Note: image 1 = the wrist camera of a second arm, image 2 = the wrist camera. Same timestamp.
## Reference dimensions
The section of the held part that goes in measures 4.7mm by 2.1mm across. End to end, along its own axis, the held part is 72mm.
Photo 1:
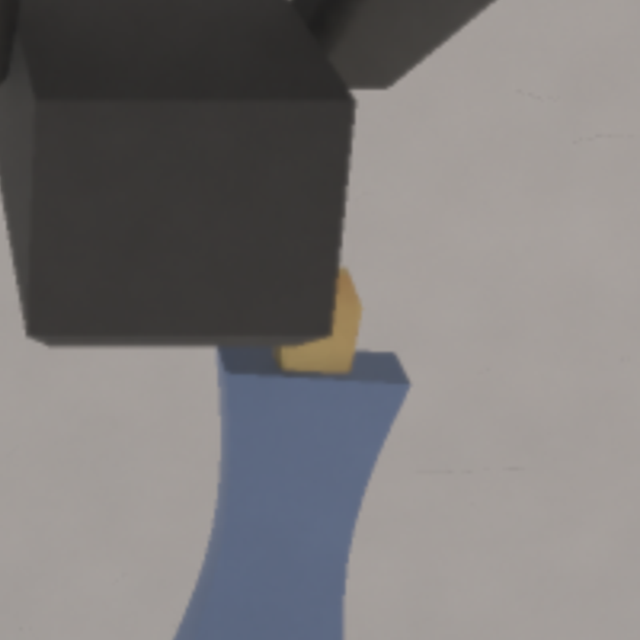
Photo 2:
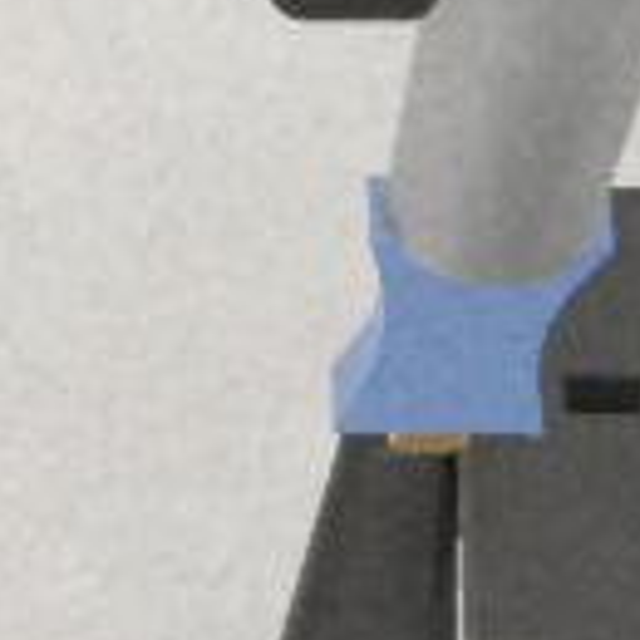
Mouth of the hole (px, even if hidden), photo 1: (149, 244)
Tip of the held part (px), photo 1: (328, 270)
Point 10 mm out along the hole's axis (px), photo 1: (140, 380)
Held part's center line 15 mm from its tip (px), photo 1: (292, 472)
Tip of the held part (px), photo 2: (424, 442)
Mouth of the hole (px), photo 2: (606, 393)
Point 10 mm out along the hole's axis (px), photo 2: (621, 328)
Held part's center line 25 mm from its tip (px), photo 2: (473, 268)
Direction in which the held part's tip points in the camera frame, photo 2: [-0.01, 0.52, 0.86]
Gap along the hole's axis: 0 mm
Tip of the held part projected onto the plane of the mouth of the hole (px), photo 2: (424, 443)
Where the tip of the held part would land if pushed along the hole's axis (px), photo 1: (328, 266)
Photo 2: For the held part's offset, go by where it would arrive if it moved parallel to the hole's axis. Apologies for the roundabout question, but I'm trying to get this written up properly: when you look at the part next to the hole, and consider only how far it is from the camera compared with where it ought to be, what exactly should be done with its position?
Move it farther from the camera
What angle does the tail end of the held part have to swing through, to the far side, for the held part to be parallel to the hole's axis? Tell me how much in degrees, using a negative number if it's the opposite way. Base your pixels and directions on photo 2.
-1
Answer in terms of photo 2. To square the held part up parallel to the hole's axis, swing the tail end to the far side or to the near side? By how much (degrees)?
1 degree to the near side
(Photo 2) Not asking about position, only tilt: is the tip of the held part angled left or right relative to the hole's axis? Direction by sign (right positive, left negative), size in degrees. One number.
-4
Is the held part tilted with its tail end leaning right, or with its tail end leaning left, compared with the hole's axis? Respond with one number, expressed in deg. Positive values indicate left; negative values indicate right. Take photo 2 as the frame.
-4
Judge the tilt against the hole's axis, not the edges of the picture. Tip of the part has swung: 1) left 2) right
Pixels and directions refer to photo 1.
2
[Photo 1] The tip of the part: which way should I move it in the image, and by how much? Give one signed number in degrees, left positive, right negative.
4°
